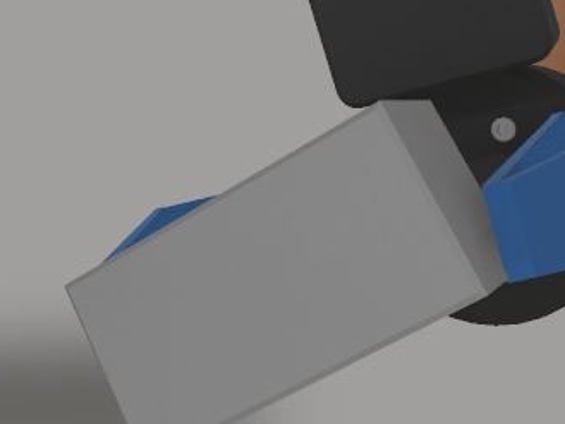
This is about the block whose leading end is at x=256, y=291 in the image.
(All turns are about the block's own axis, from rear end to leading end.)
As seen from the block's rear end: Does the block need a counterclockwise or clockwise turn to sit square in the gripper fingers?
counterclockwise
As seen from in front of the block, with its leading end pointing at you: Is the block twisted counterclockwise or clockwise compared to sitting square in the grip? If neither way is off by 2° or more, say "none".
counterclockwise
